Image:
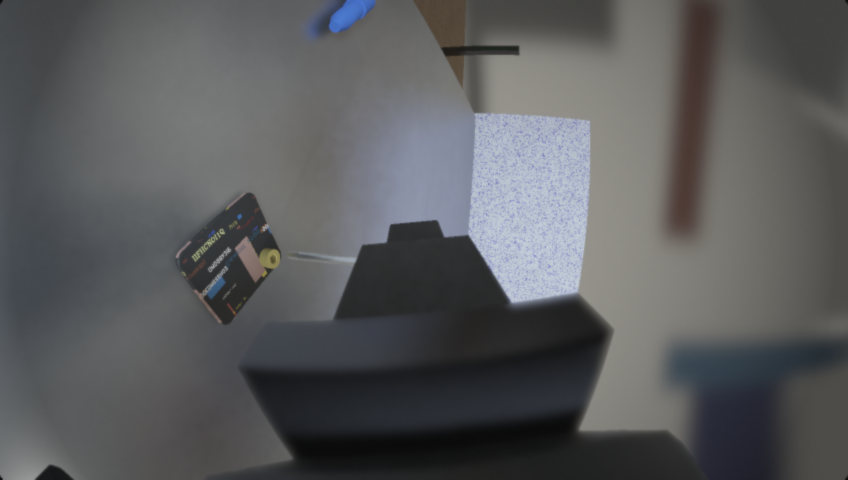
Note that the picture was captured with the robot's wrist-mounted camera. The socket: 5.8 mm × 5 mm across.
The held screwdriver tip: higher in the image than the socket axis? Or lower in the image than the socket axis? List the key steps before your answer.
Leading end at [289, 254], socket at [273, 259]
Gap along the axis ≈ 6.0 mm
Pushed straight in, it lands at [283, 253]
Its miss has a component of 7.1 px toward the top of the picture
Scale that way ≈ 1.56 px/mm
Offset = 7.1 / 1.56 = 4.6 mm
So: higher
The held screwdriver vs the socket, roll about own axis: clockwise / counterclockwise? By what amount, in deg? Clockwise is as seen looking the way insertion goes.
Hard to tell from this view: probably between 38 deg clockwise and 3 deg counterclockwise. I'd look again from closer, or from another side.
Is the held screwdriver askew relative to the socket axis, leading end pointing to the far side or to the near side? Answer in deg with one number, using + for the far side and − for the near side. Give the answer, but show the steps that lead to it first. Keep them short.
If it were straight, the held screwdriver would be seen about 47° from end-on
It's seen about 45° from end-on
Its rear end leans 47 - 45 = 2° to the near side, so its leading end points to the far side
So: 2
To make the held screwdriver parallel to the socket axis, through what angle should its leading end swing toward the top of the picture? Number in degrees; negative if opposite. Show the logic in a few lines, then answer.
Leading end at [289, 254]
30 mm back along its center line: [325, 258]
If it were straight, that would be at [326, 261]
The difference has a component of 2.7 px toward the top of the picture
At about 1.7 px/mm, that's 2.7 / 1.7 = 1.6 mm
Its rear end leans asin(1.6 / 30) = 3° that way, so its leading end points toward the bottom of the picture
So: 3
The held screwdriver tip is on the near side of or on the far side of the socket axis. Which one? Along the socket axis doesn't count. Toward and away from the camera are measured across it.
far side
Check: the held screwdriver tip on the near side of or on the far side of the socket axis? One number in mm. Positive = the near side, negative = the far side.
-8.0
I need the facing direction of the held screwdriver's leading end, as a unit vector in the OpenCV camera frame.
[-0.94, -0.04, 0.34]
